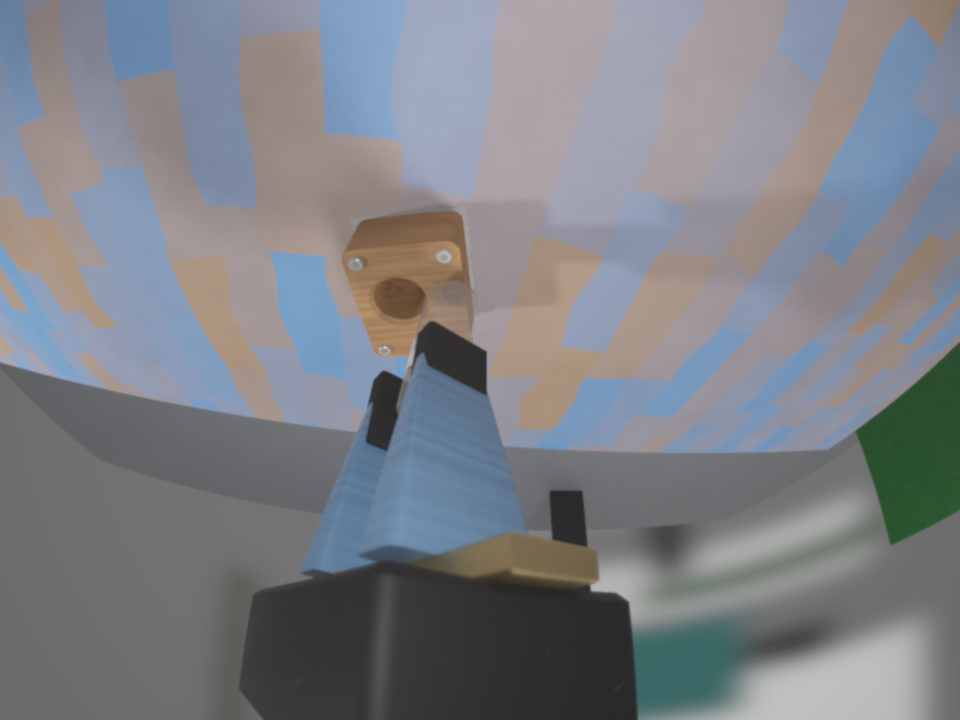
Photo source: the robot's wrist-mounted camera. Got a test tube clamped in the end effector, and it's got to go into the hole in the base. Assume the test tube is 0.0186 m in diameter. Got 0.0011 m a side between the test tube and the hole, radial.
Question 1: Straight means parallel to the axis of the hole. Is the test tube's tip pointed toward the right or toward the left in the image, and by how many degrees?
Toward the right, 4.2°
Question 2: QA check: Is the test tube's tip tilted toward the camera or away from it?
The tip is tilted 6.7° toward the camera.
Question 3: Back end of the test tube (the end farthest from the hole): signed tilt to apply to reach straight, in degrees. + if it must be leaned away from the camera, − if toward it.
-6.7°
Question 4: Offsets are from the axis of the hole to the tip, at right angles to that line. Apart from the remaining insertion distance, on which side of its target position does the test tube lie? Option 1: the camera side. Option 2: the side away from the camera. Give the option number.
1
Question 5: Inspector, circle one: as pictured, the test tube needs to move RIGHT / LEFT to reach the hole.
Left
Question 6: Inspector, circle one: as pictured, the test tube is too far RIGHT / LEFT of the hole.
Right
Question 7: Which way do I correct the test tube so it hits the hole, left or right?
left
